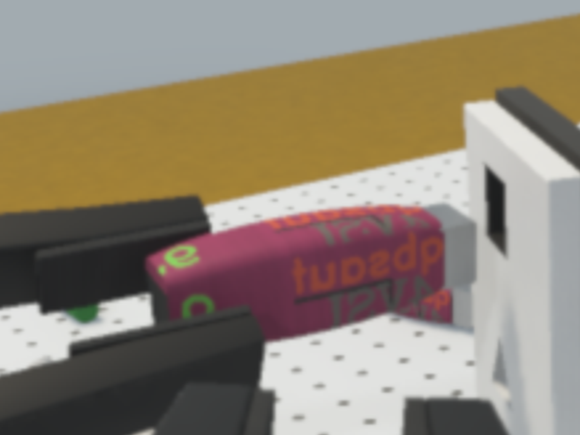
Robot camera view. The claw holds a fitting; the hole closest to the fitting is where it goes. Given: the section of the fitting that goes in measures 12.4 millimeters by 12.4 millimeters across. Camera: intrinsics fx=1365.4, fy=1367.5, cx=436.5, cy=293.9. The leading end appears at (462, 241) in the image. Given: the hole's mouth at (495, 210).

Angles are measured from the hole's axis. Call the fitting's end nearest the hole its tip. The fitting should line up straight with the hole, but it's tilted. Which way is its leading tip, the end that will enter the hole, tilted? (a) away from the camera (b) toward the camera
a

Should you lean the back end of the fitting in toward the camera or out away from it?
away

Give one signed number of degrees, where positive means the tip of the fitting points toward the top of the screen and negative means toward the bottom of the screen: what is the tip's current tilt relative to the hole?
4

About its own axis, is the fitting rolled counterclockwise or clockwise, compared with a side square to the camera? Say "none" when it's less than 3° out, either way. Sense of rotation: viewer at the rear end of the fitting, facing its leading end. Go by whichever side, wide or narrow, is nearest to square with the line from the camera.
clockwise

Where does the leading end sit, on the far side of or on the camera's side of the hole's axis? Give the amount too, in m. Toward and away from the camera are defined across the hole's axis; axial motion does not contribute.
0.0015 m to the far side

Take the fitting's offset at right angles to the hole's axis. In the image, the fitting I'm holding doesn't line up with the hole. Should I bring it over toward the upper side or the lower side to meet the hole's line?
upper

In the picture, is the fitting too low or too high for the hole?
It's too low in the picture.

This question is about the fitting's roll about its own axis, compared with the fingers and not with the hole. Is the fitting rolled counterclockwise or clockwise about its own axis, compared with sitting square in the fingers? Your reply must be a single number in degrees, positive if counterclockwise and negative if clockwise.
26
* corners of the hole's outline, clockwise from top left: (484, 166), (504, 185), (506, 256), (487, 233)
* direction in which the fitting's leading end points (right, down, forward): [0.89, -0.20, 0.41]
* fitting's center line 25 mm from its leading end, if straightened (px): (334, 256)
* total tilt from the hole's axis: 14°
